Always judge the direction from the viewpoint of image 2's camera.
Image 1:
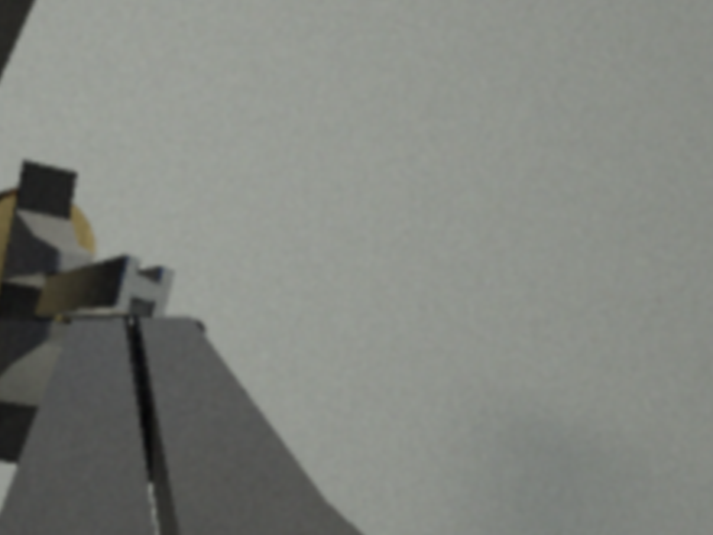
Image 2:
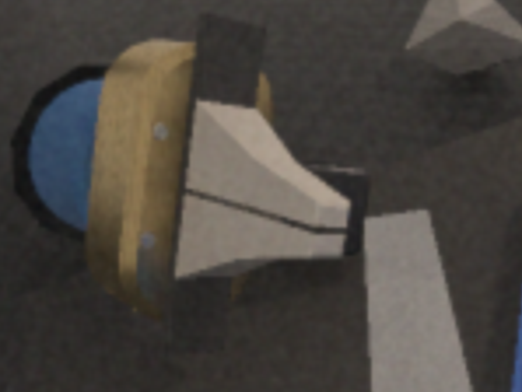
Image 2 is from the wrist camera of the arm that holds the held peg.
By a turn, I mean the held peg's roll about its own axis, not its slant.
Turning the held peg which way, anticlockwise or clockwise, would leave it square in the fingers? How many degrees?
7° clockwise
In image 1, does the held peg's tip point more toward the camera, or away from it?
toward
